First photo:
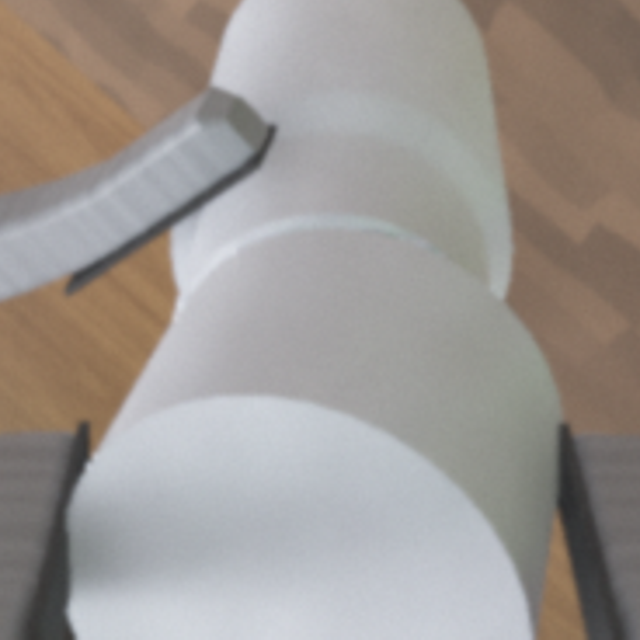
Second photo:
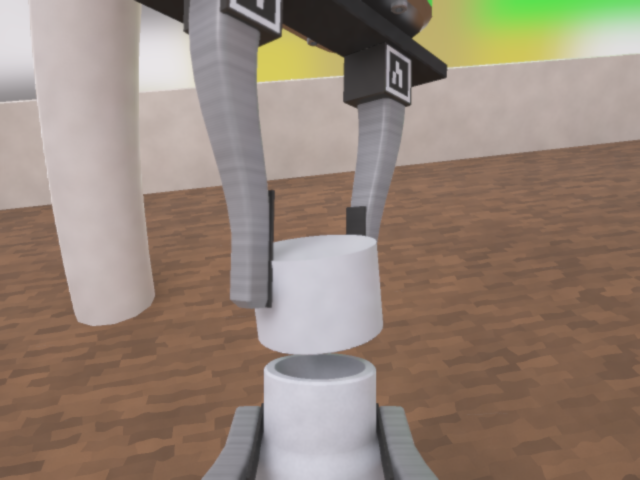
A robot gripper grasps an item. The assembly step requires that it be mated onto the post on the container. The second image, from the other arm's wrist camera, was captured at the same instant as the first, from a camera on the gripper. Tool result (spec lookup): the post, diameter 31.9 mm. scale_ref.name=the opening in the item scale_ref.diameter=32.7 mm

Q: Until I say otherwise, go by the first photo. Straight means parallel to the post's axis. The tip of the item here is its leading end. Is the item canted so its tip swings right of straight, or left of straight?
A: Right
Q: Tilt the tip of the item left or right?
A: Left
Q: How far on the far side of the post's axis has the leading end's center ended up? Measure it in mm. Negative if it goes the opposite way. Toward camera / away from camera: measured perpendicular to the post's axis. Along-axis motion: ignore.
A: -2
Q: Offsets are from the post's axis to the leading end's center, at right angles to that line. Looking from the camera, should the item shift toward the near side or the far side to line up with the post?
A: Far side
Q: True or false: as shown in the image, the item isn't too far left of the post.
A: True
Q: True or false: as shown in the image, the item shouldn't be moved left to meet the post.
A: False
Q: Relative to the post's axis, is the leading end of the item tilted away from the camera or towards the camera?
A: towards
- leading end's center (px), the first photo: (358, 411)
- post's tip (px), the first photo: (332, 369)
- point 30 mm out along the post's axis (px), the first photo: (317, 587)
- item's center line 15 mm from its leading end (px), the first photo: (318, 523)
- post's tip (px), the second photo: (320, 365)
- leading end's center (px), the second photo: (320, 329)
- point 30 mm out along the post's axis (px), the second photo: (320, 260)
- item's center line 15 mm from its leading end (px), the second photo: (315, 279)
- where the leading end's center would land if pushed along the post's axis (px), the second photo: (320, 362)
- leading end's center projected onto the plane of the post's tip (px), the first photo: (360, 350)
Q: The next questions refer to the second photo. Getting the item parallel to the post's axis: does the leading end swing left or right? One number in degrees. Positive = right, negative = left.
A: -6
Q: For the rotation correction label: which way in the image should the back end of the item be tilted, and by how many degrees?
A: Right, 6°
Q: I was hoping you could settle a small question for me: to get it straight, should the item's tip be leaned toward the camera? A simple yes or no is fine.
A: Yes
